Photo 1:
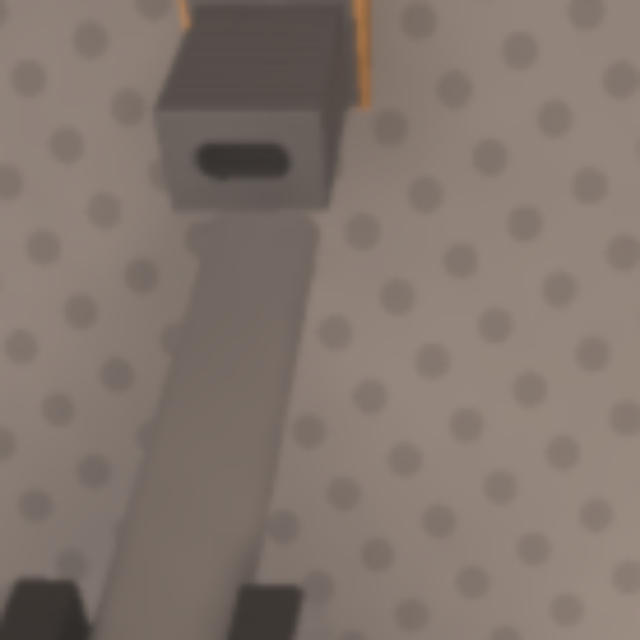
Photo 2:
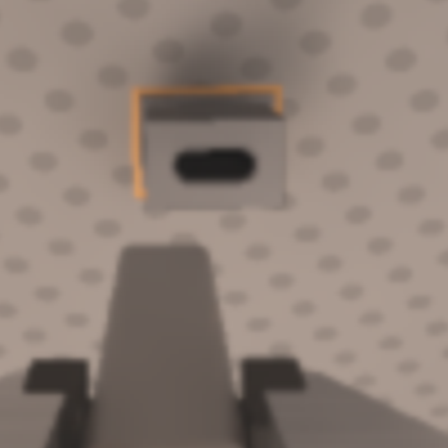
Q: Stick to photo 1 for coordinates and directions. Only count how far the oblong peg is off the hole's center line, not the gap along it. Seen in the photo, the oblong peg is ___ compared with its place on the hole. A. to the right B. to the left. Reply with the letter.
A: A
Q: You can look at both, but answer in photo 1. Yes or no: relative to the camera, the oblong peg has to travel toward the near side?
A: No
